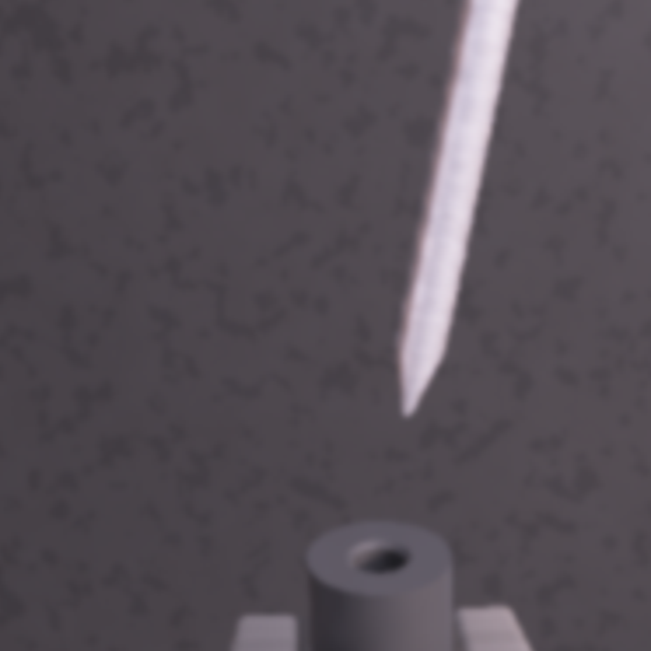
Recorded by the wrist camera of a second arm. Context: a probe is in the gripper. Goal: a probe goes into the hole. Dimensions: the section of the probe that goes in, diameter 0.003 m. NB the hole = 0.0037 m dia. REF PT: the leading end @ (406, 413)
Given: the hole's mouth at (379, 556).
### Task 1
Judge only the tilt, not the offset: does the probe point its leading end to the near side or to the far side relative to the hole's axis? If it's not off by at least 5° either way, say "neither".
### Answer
neither
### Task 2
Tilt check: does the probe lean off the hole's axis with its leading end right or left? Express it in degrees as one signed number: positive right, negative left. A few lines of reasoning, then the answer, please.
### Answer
Leading end at (406, 413)
20 mm back along its center line: (470, 93)
If it were straight, that would be at (403, 91)
The difference has a component of 67.0 px right
At about 17.43 px/mm, that's 67.0 / 17.43 = 3.8 mm
Its back end leans asin(3.8 / 20) = 11° that way, so its leading end points left
=> -11
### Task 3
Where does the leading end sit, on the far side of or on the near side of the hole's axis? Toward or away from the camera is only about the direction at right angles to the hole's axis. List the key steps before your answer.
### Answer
Leading end at (406, 413), hole at (379, 556)
Gap along the axis ≈ 11.9 mm
Pushed straight in, it lands at (407, 574)
Its miss has a component of 17.9 px to the near side
Scale that way ≈ 7.49 px/mm
Offset = 17.9 / 7.49 = 2.4 mm
=> Near side
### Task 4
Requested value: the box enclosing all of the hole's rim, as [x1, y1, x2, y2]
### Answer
[352, 543, 406, 570]
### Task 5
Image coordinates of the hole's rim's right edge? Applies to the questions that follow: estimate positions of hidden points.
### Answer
(406, 556)
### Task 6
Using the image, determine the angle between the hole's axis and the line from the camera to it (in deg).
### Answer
60°
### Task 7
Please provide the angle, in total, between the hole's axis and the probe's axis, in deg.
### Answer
11°
